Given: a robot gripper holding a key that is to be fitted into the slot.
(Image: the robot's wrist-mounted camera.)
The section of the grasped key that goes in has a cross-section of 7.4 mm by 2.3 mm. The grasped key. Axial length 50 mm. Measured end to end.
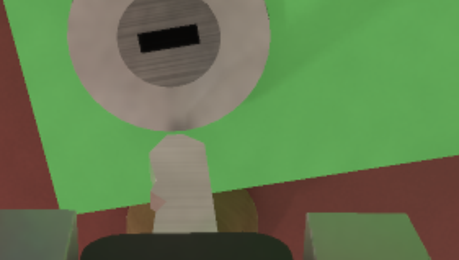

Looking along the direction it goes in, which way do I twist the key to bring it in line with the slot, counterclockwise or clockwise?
Twist it 11° counterclockwise.
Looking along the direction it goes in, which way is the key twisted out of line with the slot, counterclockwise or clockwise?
It's twisted 11° clockwise out of line.
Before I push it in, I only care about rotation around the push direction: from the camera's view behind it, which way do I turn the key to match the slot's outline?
Counterclockwise
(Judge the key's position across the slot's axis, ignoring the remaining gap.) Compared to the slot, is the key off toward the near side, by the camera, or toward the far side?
Toward the far side, 13.8 mm.
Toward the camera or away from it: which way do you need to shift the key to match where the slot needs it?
Toward
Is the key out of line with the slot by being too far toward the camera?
No
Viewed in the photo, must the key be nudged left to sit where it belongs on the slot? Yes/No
Yes
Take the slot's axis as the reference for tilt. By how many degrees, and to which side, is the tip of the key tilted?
3° to the left
